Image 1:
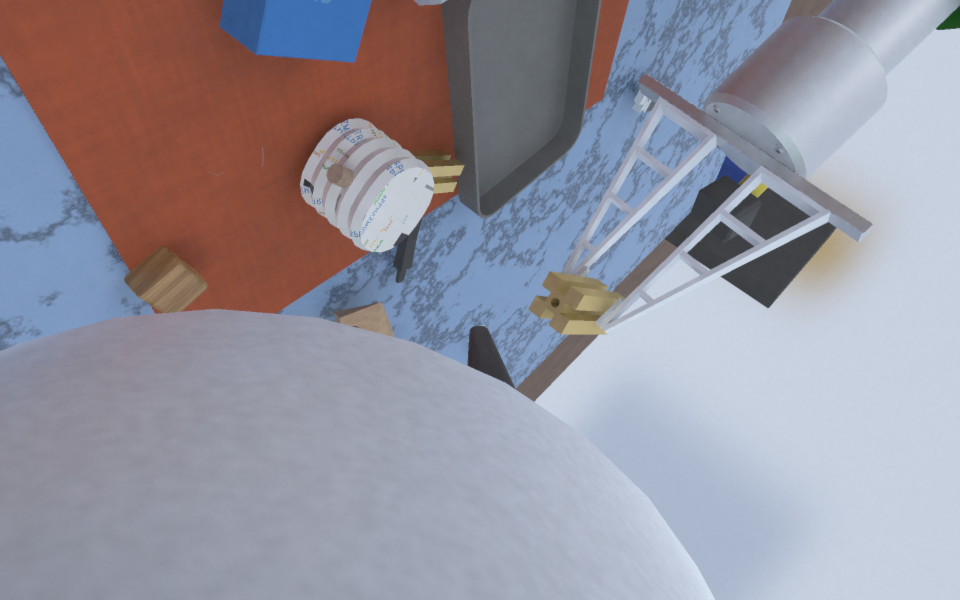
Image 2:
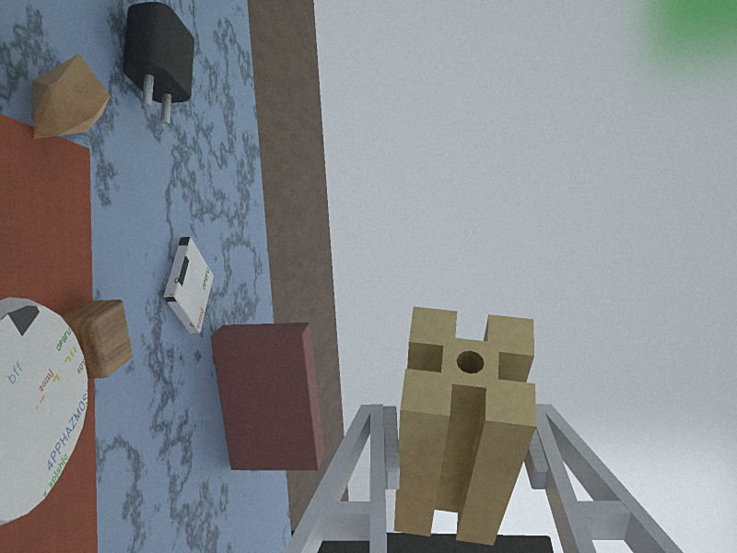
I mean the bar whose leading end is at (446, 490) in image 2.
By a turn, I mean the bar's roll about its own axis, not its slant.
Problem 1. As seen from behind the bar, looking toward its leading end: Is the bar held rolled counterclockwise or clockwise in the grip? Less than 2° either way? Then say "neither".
clockwise
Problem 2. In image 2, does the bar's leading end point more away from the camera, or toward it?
away
